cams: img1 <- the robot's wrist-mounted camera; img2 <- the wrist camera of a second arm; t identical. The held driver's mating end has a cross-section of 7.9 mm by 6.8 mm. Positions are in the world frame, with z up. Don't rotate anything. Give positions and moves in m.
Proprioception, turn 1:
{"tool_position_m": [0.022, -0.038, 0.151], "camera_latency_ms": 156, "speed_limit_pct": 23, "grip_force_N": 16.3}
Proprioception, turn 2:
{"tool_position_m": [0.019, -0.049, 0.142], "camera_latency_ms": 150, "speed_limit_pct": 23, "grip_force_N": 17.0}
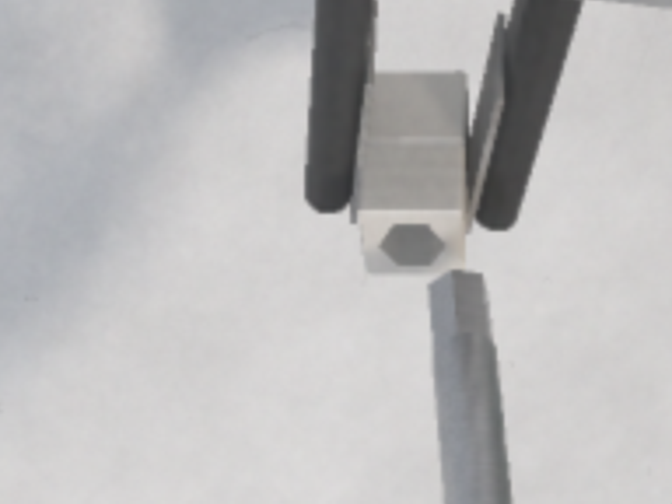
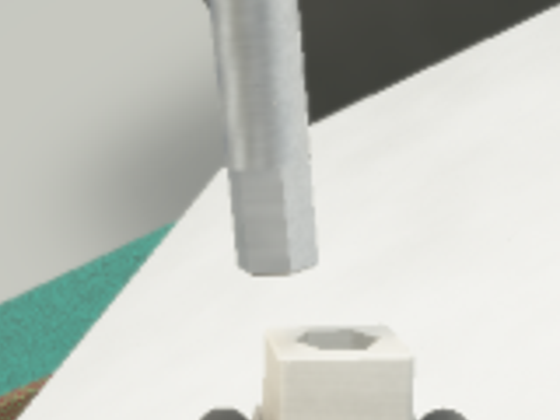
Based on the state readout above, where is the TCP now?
[0.019, -0.049, 0.142]
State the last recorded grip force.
17.0 N
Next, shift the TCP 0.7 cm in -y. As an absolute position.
[0.019, -0.056, 0.142]
